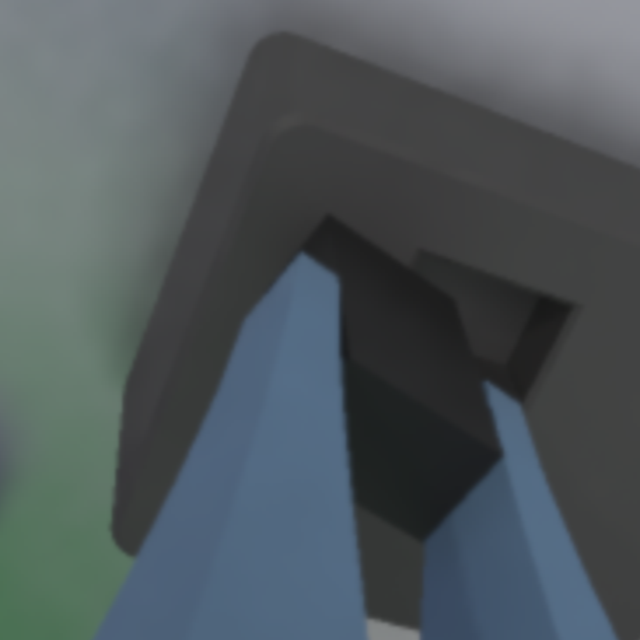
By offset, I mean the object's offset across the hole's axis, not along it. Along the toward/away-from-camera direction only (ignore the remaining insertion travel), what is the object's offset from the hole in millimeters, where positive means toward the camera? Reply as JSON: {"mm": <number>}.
{"mm": 14.2}
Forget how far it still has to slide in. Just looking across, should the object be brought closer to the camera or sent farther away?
farther away
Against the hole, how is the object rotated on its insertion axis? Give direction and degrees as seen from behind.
Clockwise 15°
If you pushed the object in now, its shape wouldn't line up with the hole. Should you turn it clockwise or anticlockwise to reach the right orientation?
Turn it anticlockwise.
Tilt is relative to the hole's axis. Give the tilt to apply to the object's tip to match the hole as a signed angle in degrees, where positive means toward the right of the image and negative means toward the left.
-2°
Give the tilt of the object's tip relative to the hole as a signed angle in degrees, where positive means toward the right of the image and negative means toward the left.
+2°
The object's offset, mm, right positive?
-13.4 mm
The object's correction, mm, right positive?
13.4 mm
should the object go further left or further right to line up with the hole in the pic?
further right
